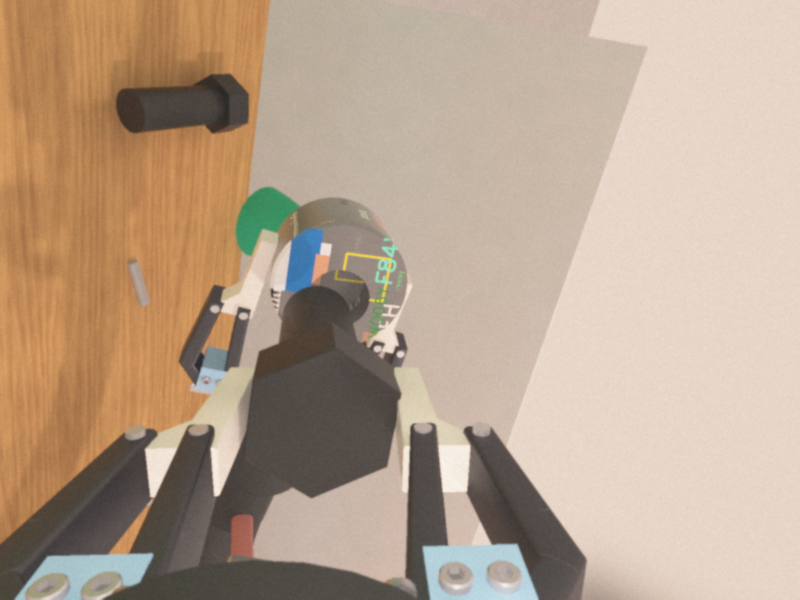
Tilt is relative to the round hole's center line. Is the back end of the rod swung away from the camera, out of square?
No
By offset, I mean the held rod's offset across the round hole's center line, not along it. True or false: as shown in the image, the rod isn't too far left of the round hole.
False
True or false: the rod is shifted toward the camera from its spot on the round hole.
True
